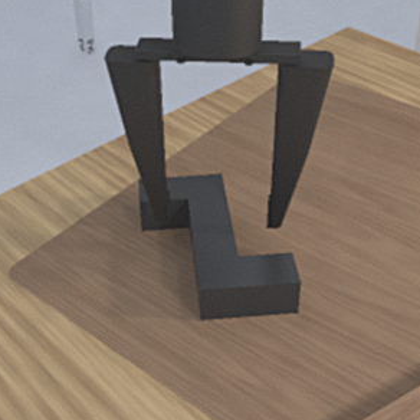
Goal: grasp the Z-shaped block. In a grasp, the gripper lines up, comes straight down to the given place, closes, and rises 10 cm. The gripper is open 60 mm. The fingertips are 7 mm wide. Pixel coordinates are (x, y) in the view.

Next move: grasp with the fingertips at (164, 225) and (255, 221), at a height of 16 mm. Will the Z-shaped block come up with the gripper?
Yes
